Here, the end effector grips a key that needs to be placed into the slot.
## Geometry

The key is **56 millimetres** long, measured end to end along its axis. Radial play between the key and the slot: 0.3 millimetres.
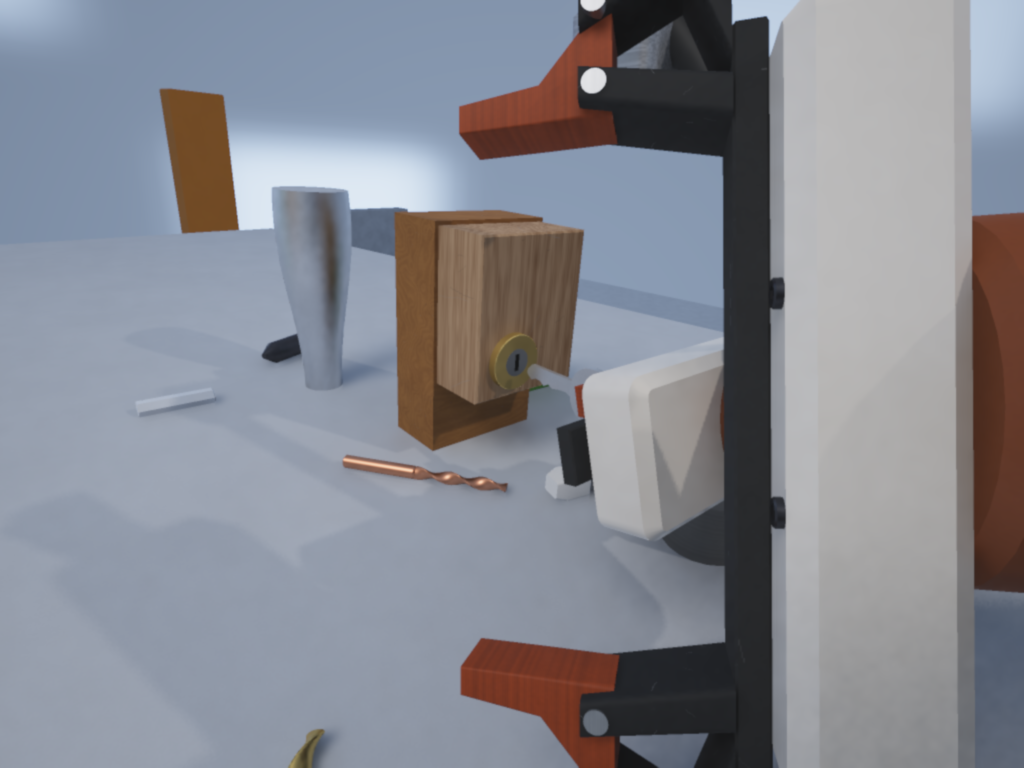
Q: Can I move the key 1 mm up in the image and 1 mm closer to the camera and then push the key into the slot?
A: Yes. It's already straight, so go ahead.
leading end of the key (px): (529, 370)
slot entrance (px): (517, 362)
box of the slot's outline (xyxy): [514, 353, 519, 371]
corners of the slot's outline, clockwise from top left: (515, 354), (519, 353), (518, 370), (514, 371)
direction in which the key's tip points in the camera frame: [-0.64, -0.30, 0.70]
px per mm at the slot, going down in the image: 2.0
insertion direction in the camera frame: [-0.66, -0.32, 0.68]
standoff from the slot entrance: 9 mm
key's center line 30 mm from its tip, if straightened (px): (574, 390)
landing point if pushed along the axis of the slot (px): (517, 365)
